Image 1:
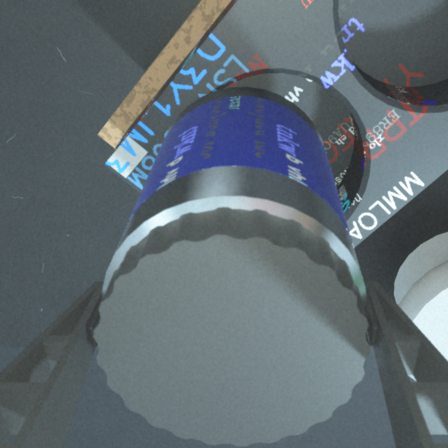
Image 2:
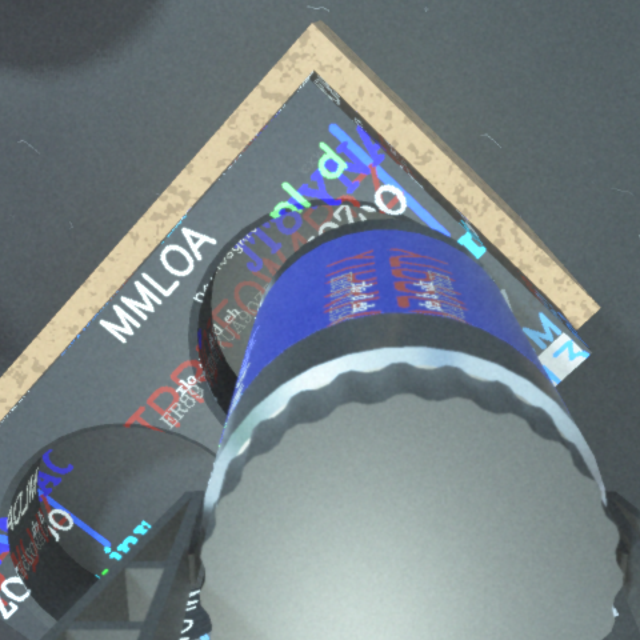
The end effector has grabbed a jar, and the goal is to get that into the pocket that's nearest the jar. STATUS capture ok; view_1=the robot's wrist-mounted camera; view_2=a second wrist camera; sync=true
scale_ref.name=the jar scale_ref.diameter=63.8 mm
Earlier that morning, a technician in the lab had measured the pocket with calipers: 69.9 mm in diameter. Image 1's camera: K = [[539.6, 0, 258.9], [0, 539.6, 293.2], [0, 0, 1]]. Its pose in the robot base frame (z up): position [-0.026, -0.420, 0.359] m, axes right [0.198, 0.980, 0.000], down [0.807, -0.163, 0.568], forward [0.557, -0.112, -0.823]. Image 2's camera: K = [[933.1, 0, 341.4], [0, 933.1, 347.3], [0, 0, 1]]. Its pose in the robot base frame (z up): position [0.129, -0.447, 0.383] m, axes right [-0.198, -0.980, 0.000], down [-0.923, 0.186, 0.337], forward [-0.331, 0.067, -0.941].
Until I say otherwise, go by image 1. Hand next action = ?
Shift the jar 11.5 mm right. Then slide it straight in.
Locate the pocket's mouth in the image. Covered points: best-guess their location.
[273, 170]
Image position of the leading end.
[243, 171]
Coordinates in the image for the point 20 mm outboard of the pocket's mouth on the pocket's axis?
[275, 191]
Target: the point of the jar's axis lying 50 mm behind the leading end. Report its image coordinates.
[240, 234]
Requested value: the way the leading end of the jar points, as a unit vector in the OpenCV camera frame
[0.00, -0.57, 0.82]
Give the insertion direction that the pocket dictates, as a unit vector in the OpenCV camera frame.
[0.00, -0.57, 0.82]
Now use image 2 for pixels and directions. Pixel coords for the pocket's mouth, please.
[335, 344]
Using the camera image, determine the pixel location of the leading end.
[381, 342]
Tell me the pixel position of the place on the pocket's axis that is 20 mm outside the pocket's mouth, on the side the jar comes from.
[334, 373]
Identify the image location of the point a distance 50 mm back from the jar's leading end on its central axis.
[391, 425]
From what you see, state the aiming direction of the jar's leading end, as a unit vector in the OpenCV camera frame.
[0.00, -0.34, 0.94]
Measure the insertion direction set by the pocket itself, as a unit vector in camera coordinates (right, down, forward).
[0.00, -0.34, 0.94]
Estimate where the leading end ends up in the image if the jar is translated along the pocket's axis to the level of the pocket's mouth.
[381, 342]
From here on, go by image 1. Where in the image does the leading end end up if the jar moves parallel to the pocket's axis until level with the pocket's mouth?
[243, 171]
